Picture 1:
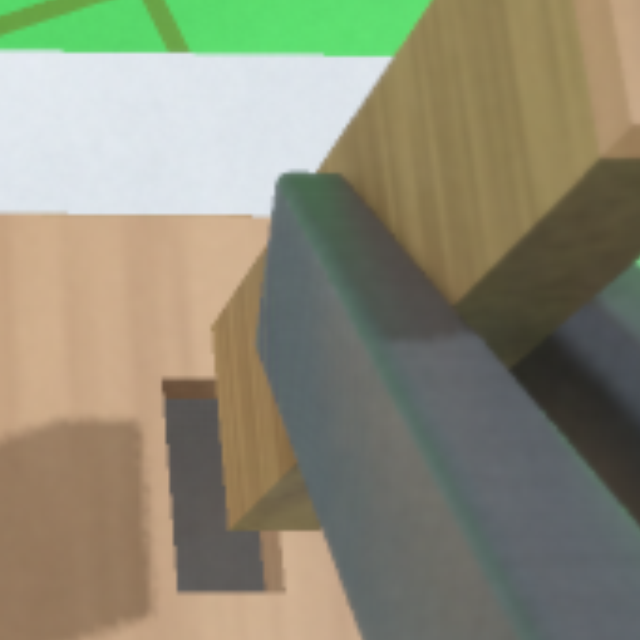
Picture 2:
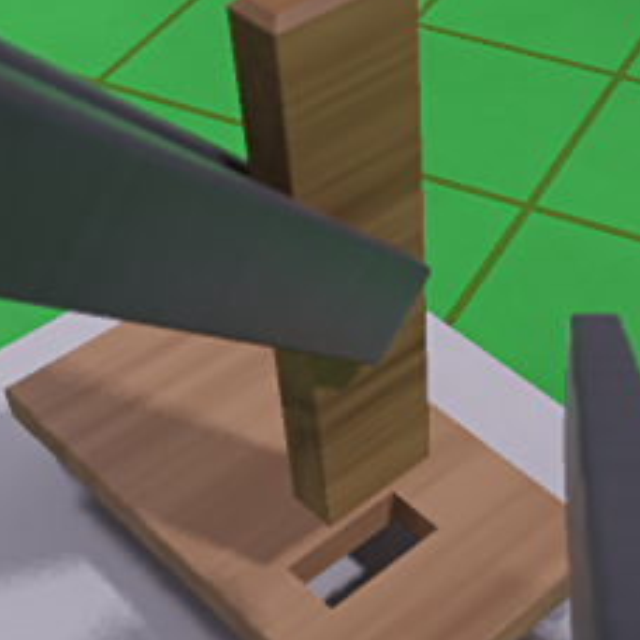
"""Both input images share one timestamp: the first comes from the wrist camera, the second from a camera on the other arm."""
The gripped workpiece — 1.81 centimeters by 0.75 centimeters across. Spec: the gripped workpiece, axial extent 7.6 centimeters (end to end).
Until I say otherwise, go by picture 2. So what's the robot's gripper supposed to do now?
It's lined up and straight, so guide it straight in.
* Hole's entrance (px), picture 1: [222, 483]
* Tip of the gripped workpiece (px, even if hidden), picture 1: [260, 430]
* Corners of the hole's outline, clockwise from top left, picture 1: [161, 377], [265, 378], [285, 593], [177, 593]
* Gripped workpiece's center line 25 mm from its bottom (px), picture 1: [346, 332]
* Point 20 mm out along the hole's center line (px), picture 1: [279, 420]
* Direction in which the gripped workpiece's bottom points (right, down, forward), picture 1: [-0.05, 0.36, 0.93]
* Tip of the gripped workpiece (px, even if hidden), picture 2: [363, 481]
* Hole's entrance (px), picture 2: [363, 548]
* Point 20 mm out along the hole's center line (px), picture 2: [356, 456]
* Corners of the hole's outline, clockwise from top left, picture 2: [286, 568], [393, 491], [438, 528], [332, 609]
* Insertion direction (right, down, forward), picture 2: [-0.01, 0.69, 0.72]
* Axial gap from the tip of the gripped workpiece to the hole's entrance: 14.0 mm
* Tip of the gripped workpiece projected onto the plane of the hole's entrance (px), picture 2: [368, 544]
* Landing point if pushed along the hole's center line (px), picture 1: [221, 474]
